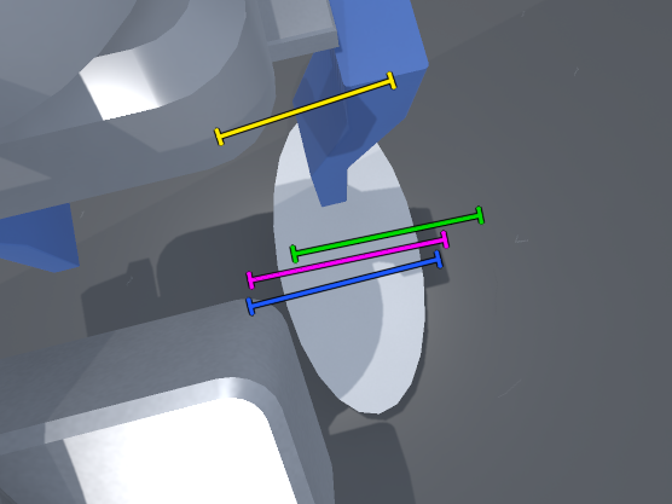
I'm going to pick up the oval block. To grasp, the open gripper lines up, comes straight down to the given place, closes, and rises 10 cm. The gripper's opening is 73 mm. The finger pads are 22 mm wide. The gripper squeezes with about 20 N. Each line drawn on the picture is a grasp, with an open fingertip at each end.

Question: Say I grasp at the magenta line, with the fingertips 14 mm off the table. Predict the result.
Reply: It's held firmly, and lifts cleanly.
